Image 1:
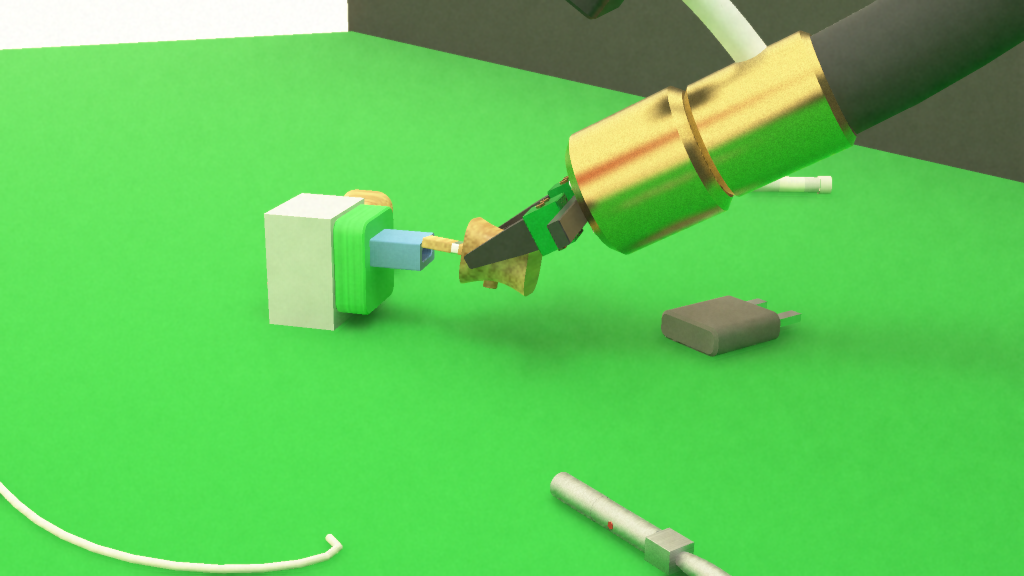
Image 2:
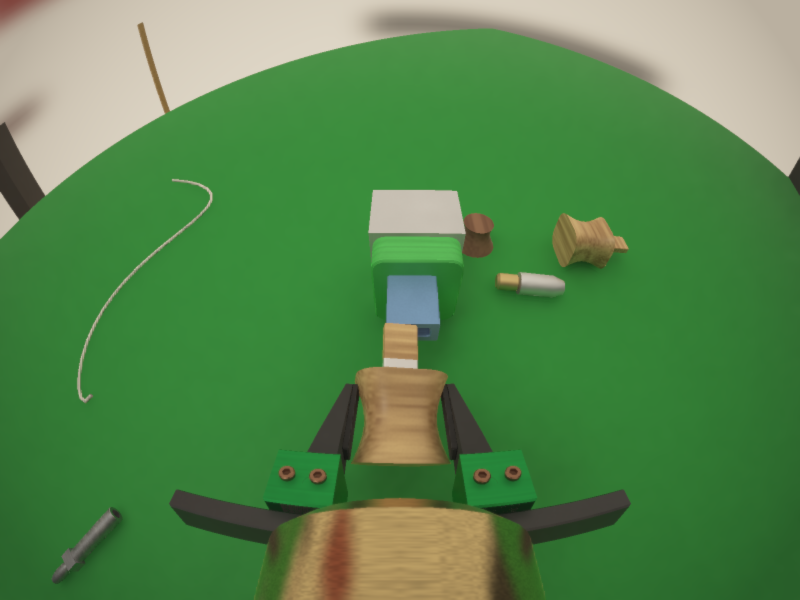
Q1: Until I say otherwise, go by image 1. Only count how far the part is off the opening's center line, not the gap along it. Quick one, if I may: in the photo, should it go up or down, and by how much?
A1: Down, 5 mm
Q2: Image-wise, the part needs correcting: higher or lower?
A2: Lower
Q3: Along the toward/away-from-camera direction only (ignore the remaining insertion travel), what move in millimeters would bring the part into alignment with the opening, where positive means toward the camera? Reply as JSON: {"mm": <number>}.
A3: {"mm": -7}
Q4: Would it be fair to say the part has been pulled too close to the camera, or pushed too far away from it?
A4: pulled
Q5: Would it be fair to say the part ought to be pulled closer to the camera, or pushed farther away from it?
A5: pushed
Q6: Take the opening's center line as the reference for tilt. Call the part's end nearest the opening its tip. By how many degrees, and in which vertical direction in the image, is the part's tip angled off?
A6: 6° up
